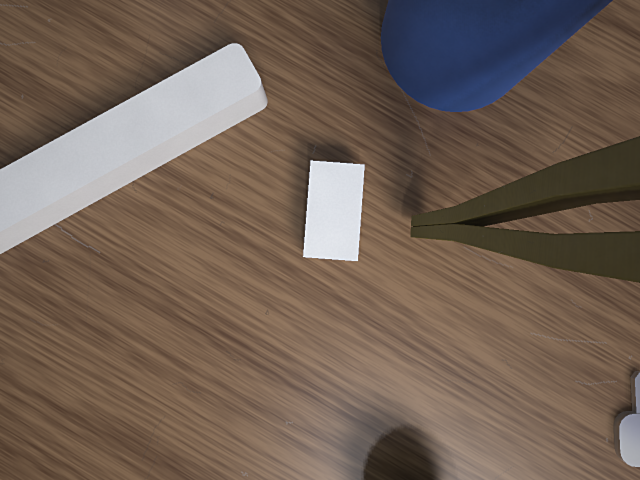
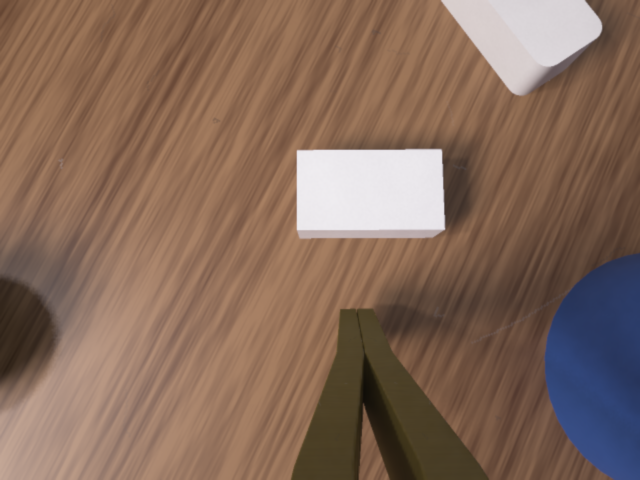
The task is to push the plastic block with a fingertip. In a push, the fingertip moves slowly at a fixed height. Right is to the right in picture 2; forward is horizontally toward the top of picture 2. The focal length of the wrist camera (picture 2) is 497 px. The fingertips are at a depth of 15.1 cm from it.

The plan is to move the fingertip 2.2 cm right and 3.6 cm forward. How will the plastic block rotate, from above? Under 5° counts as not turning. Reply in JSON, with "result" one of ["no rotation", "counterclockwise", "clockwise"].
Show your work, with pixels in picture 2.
The push goes from (356, 333) to (424, 218).
In picture 2, it goes mostly up.
The center of mass is at (367, 195).
The push's line passes right of the center of mass.
Pushing up, right of the center of mass, turns it counterclockwise.
Answer: {"result": "counterclockwise"}

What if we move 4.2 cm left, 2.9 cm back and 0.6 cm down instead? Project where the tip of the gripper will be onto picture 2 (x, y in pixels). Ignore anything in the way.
(220, 426)

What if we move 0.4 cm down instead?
(355, 332)

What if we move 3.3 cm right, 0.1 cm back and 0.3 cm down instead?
(461, 336)

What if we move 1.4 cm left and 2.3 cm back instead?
(311, 411)
